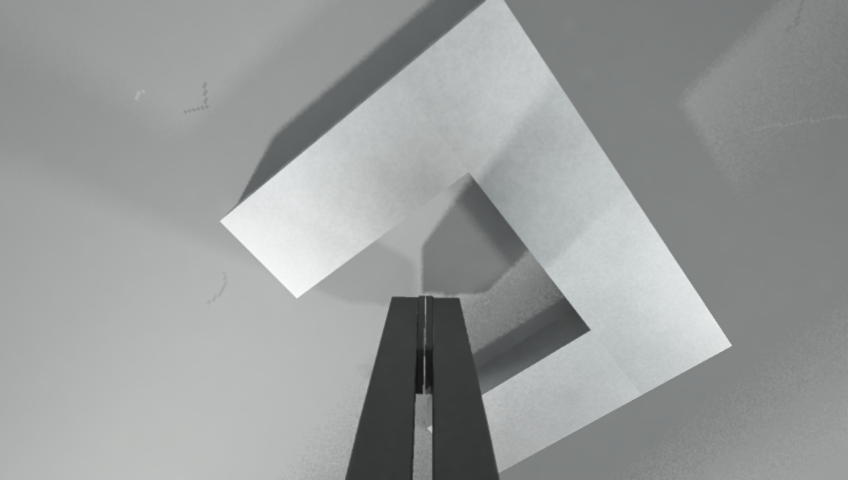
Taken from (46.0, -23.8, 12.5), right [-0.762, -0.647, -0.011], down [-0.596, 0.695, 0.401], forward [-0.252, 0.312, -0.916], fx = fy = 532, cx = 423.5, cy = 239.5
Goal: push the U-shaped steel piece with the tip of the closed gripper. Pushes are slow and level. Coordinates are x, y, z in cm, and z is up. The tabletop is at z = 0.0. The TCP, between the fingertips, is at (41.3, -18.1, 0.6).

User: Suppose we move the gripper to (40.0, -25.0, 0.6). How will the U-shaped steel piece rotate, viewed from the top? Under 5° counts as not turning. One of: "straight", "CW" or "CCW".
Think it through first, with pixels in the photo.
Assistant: The push goes from (425, 316) to (662, 150).
In the photo, it goes mostly right.
The center of mass is at (507, 260).
The push's line passes through the center of mass.
Pushing right, through the center of mass, slides it with almost no turn.
Answer: straight
